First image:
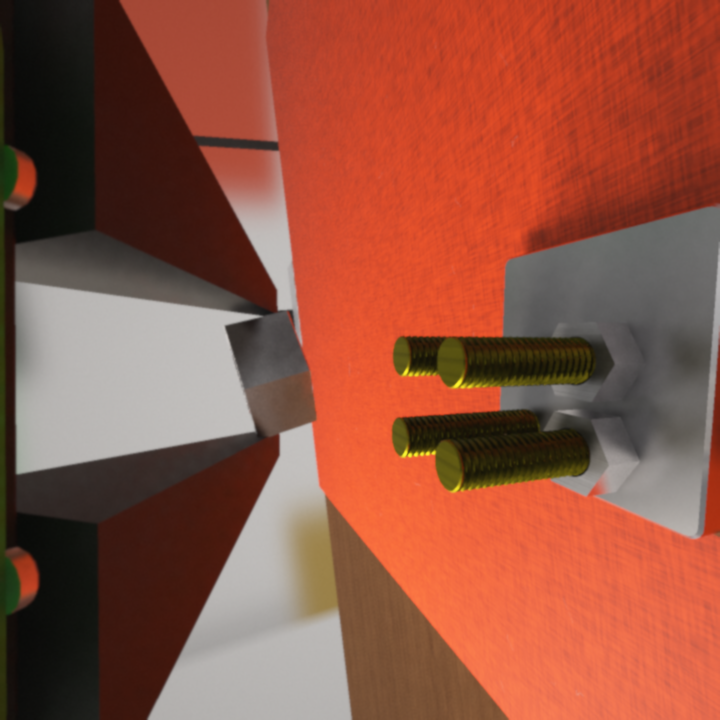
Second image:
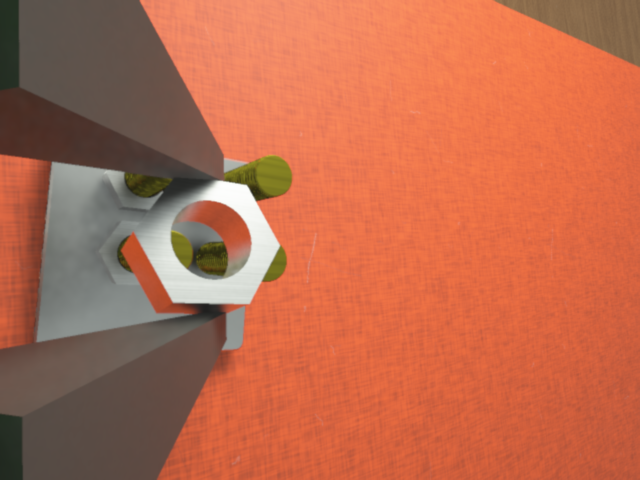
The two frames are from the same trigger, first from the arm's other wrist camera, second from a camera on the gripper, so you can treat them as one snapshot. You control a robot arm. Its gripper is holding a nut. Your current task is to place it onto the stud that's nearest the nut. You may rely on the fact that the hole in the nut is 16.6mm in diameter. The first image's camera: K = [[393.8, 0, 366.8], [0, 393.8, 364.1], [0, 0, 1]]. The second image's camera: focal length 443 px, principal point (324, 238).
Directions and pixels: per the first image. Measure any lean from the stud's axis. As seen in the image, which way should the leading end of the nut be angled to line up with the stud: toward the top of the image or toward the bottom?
bottom
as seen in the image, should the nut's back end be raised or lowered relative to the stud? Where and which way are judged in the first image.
it should be raised.
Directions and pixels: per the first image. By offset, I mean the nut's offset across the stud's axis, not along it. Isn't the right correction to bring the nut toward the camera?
No
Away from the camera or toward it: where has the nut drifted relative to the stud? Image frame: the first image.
Toward it
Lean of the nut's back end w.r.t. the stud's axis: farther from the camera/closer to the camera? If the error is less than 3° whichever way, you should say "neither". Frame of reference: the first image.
neither
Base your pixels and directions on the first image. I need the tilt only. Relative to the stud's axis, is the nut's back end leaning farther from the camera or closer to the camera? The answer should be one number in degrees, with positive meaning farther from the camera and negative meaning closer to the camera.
0
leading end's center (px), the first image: (297, 364)
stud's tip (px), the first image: (449, 362)
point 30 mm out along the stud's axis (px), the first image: (352, 363)
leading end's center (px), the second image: (192, 256)
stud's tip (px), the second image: (169, 254)
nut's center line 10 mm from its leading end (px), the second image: (207, 244)
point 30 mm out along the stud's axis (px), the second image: (199, 255)
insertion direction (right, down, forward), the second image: [-0.55, 0.02, 0.83]
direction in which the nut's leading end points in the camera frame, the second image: [-0.53, 0.29, 0.80]
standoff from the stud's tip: 46 mm
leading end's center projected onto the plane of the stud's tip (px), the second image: (147, 254)
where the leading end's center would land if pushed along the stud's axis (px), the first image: (462, 362)
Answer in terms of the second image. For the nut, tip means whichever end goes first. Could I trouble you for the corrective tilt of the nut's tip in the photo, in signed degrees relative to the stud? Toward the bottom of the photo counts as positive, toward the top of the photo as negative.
-15°
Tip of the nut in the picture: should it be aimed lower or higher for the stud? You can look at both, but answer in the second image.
higher
